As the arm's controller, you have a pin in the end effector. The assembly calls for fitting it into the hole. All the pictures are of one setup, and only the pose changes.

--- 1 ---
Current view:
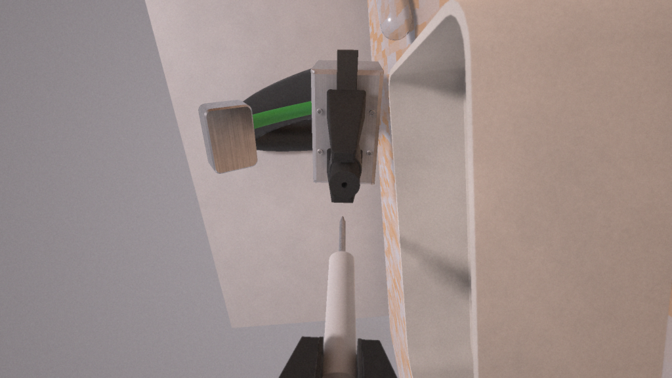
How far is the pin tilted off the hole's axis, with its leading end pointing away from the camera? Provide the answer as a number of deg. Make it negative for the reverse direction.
-7.3
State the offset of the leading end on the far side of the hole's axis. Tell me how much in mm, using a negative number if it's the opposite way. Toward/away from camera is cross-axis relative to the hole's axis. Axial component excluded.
+3.2
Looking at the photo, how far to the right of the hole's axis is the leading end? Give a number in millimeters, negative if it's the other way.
-0.3
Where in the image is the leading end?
(342, 216)

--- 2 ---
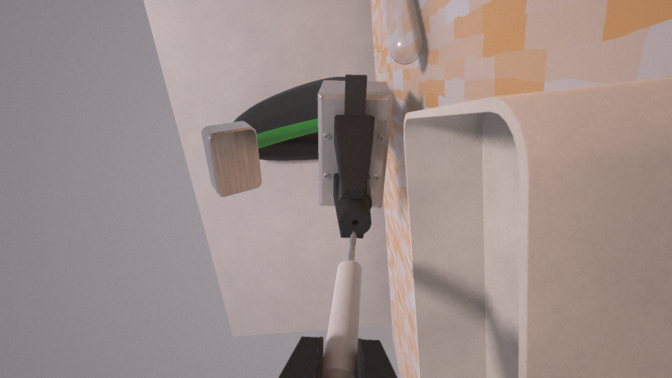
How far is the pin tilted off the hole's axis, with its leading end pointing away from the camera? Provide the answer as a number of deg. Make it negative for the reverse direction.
+0.6
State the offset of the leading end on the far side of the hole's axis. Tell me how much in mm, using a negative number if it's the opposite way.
-2.6
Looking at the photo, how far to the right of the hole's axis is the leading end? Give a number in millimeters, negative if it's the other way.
-0.7
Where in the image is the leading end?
(354, 231)

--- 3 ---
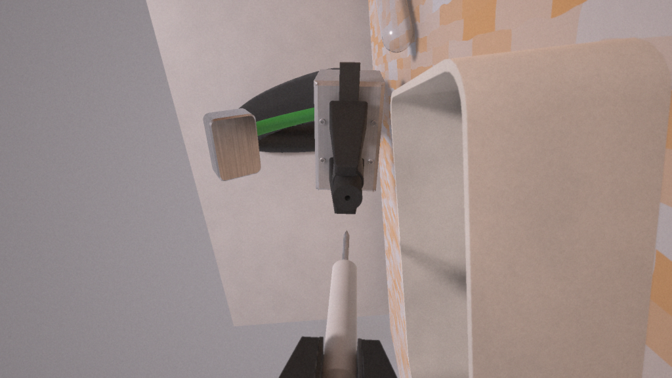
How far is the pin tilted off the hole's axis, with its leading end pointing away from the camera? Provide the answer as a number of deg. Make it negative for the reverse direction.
+1.0
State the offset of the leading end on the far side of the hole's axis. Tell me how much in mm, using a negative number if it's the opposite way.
+2.3
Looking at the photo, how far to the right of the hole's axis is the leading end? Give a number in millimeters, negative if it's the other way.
0.0
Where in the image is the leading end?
(346, 230)

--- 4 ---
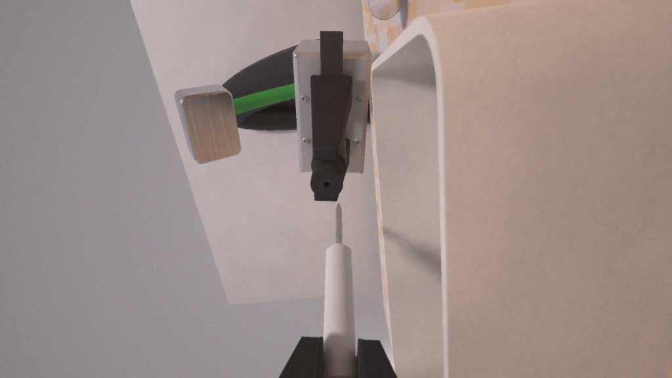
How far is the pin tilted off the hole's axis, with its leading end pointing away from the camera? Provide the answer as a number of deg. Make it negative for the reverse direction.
-9.5
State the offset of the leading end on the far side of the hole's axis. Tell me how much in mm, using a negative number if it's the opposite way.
-1.9
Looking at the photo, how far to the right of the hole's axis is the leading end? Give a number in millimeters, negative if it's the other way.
+6.7
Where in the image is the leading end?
(338, 203)

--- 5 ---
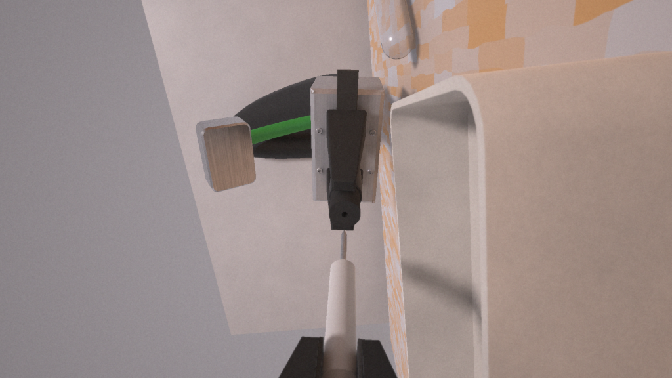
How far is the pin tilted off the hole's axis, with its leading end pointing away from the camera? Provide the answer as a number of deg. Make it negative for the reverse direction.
0.0
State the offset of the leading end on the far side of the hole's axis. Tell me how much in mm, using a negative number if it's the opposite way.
0.0
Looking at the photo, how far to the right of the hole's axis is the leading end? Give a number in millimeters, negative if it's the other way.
0.0
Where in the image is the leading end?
(344, 229)

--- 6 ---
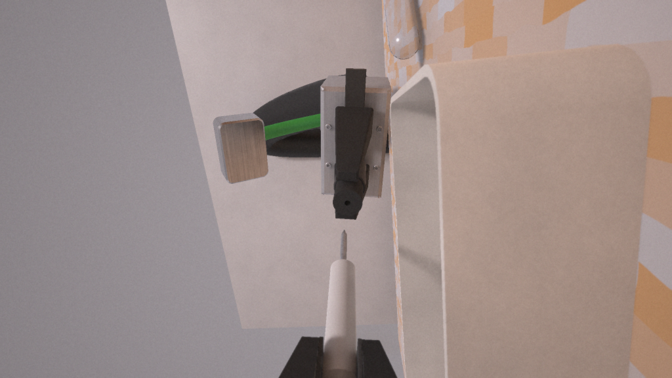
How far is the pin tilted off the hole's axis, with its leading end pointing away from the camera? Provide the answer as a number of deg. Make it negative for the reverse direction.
-0.2
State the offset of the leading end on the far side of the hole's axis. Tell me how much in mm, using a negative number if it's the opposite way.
-0.3
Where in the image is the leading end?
(344, 229)

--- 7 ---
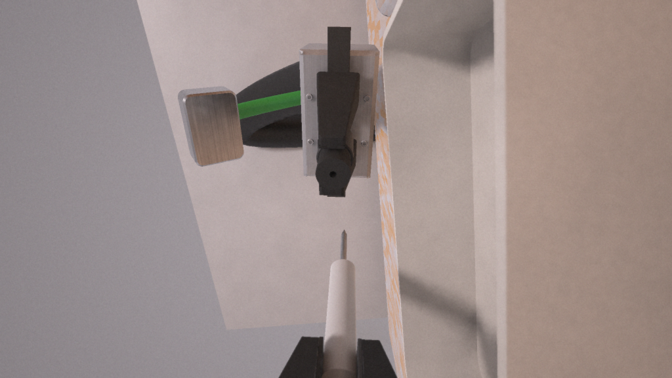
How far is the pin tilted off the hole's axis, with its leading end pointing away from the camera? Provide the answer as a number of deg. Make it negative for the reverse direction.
0.0
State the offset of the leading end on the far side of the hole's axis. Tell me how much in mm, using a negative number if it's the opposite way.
+26.5
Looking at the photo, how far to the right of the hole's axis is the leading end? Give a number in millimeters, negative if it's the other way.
+7.4
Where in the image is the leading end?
(344, 229)

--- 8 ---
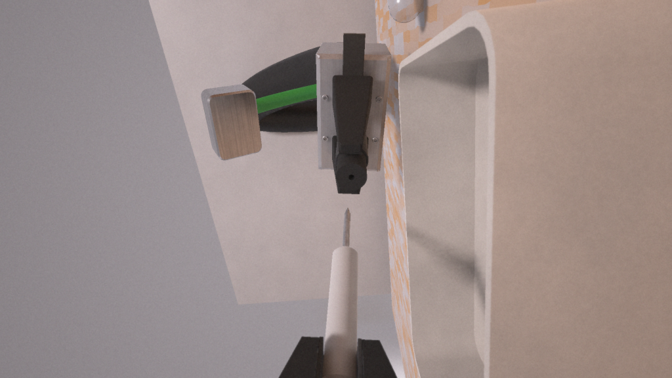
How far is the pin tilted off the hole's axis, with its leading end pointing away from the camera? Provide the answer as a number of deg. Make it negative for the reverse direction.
-7.9
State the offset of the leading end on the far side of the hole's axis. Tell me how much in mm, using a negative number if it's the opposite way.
+0.3
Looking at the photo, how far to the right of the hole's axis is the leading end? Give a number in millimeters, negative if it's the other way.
-1.5
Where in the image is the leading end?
(347, 207)
